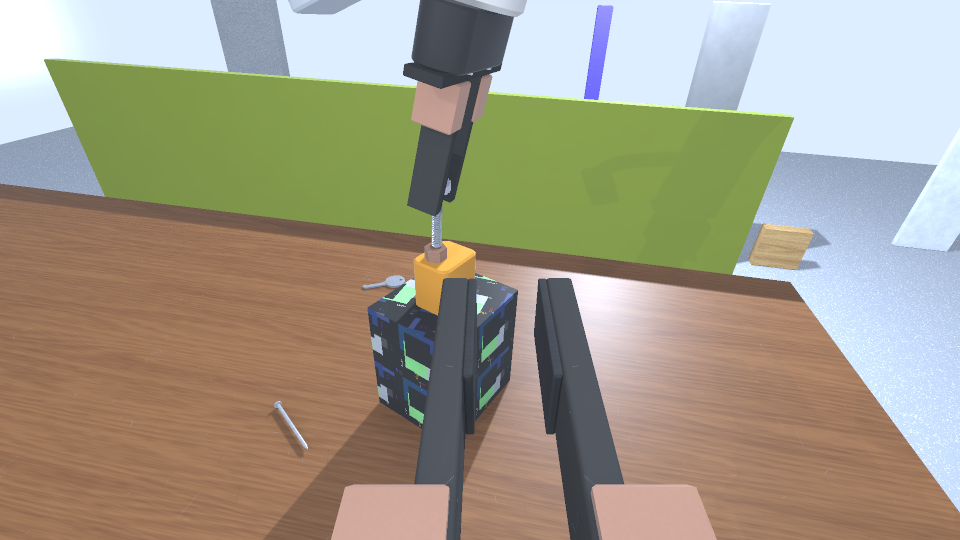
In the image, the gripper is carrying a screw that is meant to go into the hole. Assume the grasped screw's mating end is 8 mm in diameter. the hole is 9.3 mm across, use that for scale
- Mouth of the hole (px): (435, 246)
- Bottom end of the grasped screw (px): (436, 244)
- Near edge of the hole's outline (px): (435, 249)
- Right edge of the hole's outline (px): (441, 246)
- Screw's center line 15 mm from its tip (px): (436, 229)
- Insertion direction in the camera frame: [-0.04, 0.85, 0.52]
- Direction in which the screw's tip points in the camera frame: [-0.08, 0.76, 0.65]
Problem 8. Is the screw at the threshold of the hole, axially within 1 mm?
Yes
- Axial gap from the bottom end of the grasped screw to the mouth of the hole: 1 mm
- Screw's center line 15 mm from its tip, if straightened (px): (436, 227)
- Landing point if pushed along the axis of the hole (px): (436, 245)
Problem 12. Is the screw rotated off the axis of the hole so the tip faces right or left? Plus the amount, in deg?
2° left
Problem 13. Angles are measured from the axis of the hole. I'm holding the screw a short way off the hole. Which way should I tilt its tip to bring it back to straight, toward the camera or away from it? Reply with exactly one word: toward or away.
toward
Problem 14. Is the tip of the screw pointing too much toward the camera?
No
